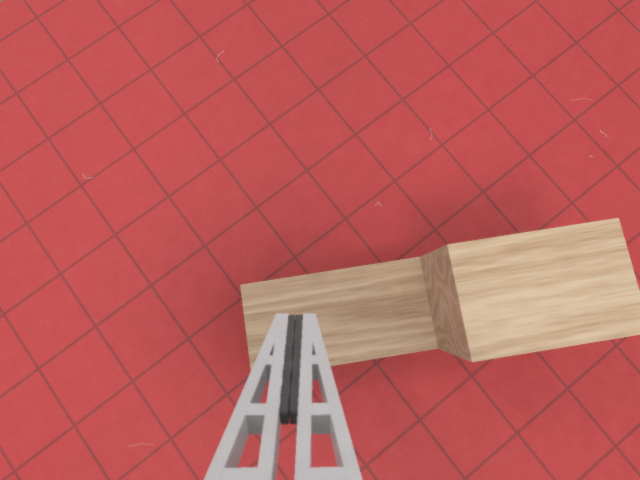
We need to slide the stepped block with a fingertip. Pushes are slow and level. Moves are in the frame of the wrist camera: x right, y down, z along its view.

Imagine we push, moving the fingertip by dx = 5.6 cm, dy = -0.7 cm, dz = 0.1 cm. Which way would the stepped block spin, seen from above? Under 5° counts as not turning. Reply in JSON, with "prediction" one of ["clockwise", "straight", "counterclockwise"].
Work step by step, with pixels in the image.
The push goes from (296, 319) to (473, 297).
In the image, it goes mostly right.
The center of mass is at (454, 298). Projected to the push's height, it's at (482, 297).
The push's line passes through the center of mass.
Pushing right, through the center of mass, slides it with almost no turn.
Answer: {"prediction": "straight"}
